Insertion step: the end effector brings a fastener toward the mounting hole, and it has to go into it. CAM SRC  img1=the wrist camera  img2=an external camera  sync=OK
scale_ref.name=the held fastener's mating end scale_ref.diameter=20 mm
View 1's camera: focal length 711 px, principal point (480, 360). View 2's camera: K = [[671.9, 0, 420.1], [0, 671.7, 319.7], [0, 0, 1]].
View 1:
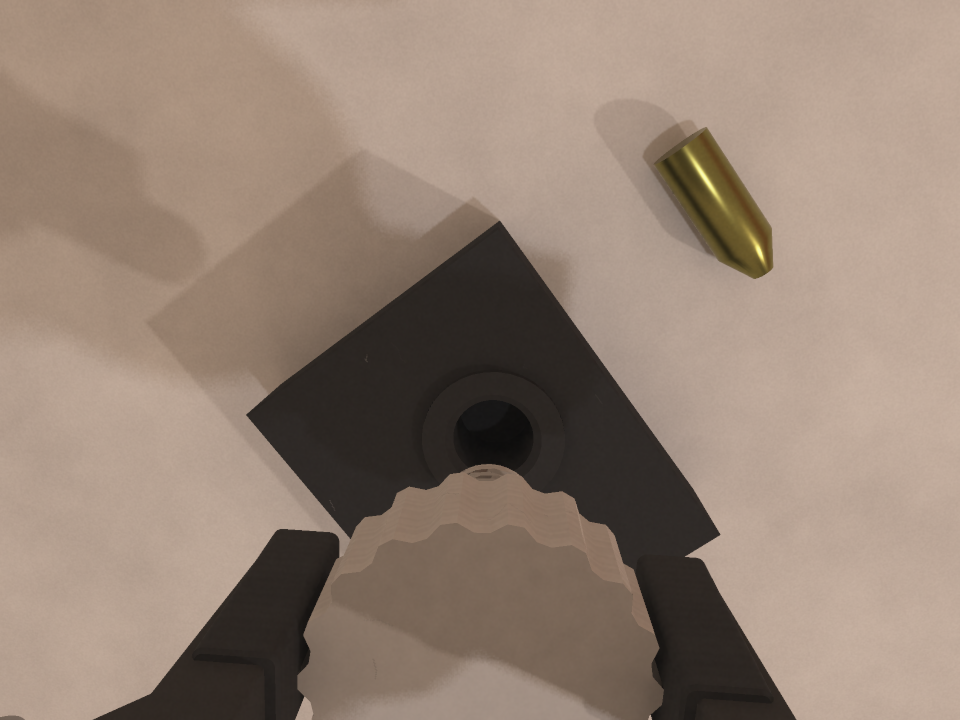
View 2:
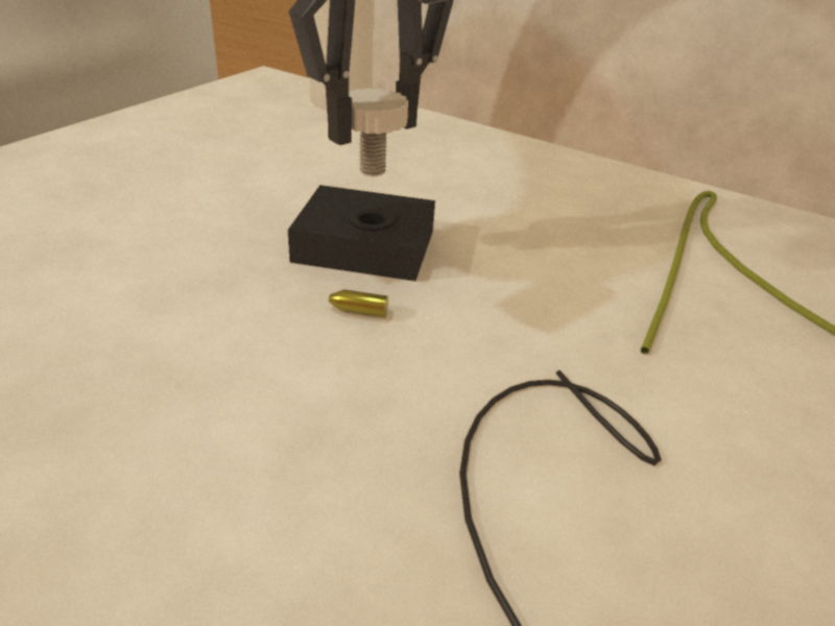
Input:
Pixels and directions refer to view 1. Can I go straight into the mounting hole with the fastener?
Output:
Yes. It's lined up and straight, so guide it straight in.
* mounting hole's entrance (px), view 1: (493, 441)
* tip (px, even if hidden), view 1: (488, 506)
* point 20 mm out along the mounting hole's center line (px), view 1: (491, 472)
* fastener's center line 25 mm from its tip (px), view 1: (485, 571)
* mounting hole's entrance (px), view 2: (371, 217)
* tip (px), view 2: (372, 171)
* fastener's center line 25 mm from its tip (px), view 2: (373, 139)
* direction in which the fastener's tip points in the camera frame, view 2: [-0.06, 0.80, 0.59]
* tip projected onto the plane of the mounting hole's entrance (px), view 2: (371, 216)
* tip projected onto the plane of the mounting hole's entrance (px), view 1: (493, 441)
